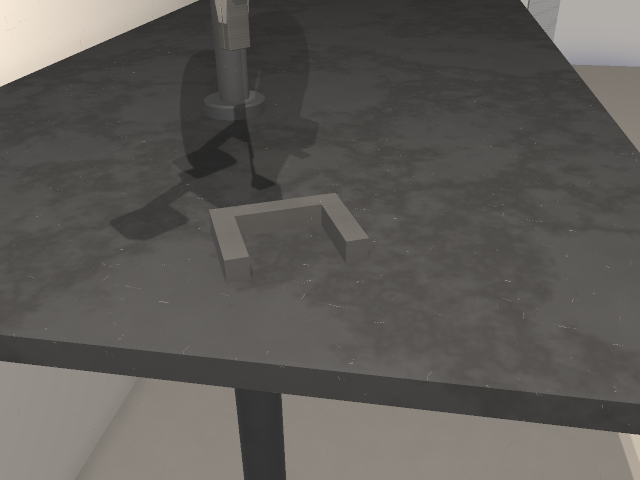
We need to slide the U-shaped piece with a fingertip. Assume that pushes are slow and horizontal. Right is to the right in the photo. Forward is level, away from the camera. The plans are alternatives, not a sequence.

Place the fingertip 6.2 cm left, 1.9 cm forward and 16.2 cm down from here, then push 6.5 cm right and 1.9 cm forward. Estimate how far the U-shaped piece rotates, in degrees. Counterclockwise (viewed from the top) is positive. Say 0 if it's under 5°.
-16

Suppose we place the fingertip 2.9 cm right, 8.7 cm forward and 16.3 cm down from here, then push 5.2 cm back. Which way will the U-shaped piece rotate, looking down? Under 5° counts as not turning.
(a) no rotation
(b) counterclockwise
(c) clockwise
a

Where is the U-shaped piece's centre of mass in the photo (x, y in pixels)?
(282, 228)
